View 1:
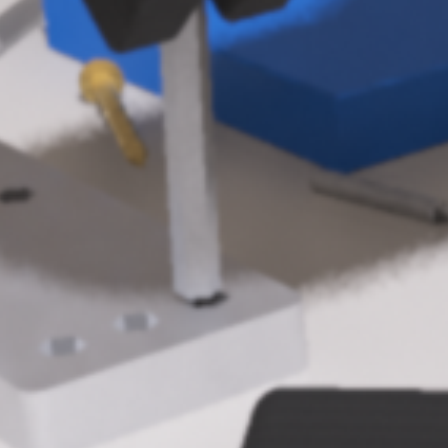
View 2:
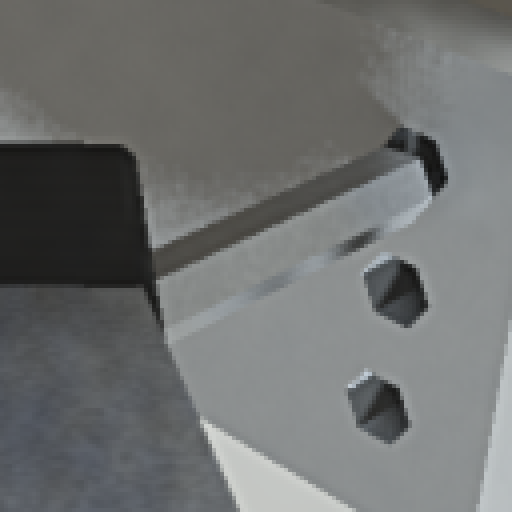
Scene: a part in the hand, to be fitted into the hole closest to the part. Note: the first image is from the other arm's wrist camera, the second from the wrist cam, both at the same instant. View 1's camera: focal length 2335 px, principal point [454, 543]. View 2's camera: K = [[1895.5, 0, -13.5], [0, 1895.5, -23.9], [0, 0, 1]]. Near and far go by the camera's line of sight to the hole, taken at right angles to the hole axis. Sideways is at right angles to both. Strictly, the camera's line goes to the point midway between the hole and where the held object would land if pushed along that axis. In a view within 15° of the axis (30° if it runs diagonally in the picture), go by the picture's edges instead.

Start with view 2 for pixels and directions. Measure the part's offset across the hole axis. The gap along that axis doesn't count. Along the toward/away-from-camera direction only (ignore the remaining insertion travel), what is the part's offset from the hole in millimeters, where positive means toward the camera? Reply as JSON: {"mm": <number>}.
{"mm": -0.8}

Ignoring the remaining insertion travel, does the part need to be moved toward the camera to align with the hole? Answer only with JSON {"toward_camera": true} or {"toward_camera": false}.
{"toward_camera": true}

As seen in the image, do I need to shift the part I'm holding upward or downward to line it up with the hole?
upward

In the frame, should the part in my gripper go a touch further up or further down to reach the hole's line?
up

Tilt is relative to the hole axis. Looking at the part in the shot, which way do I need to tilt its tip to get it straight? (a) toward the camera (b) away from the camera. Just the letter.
a

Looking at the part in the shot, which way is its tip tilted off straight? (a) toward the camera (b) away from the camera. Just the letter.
b

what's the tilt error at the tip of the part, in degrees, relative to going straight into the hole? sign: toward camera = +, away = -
-2.6°
